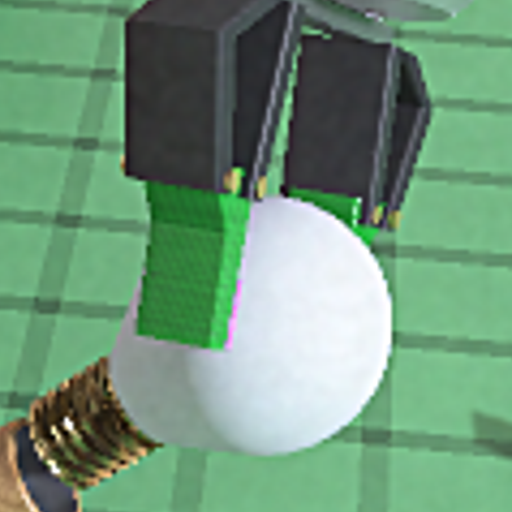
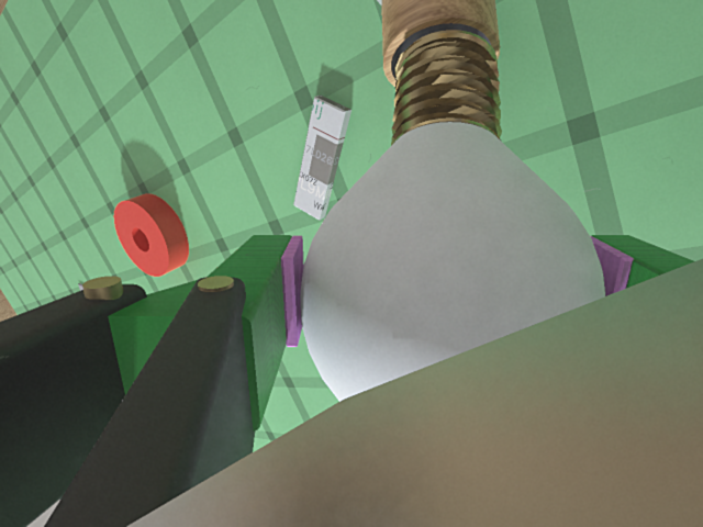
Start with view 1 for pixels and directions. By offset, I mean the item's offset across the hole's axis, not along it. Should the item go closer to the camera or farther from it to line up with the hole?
Closer

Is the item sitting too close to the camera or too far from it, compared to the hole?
Too far

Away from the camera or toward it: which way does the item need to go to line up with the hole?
toward

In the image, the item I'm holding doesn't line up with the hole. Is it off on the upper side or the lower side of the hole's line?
upper

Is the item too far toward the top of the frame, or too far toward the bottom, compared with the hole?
Too far toward the top

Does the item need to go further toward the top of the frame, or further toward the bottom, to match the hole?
Further toward the bottom

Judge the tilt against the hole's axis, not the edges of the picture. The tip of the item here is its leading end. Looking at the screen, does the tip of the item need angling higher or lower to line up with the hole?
Higher

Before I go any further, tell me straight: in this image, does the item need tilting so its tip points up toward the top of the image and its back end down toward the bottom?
Yes

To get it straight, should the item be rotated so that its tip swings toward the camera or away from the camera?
Toward the camera

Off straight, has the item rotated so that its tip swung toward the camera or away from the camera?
Away from the camera

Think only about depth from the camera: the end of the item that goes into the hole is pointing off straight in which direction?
Away from the camera
